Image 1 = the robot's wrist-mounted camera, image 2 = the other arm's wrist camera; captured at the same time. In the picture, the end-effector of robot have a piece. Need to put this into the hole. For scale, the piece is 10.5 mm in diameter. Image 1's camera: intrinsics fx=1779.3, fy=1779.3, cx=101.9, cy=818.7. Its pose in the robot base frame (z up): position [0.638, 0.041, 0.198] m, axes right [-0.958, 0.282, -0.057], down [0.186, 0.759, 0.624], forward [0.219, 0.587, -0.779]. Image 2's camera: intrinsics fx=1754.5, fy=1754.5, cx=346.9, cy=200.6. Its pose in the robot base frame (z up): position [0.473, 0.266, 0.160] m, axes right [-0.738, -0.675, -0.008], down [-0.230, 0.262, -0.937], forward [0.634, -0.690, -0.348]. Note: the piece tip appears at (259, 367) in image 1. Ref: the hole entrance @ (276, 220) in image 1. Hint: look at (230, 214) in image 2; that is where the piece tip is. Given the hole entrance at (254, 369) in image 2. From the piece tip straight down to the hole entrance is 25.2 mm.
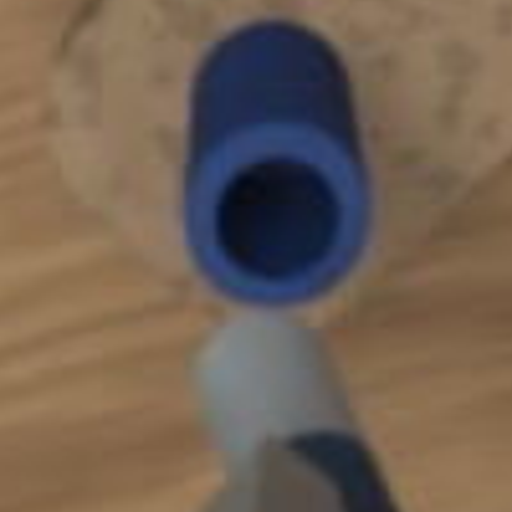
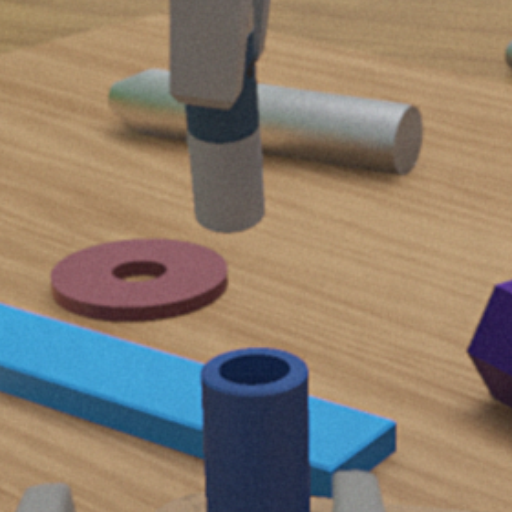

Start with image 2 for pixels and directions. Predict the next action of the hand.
Swing the piece's rear end 15° away from the camera, pivoting on its tip. Move the piece 2.9 mm right. Then slide it straight in.
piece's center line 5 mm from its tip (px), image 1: (273, 404)
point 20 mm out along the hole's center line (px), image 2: (250, 247)
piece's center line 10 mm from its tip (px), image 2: (225, 158)
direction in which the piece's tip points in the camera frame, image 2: [0.02, 0.81, 0.59]
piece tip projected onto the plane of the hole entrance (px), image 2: (235, 368)
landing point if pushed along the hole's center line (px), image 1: (255, 246)
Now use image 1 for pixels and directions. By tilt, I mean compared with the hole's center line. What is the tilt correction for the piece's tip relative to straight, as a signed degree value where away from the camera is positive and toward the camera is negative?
+10°
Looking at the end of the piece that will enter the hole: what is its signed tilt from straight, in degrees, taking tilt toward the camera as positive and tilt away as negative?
10°
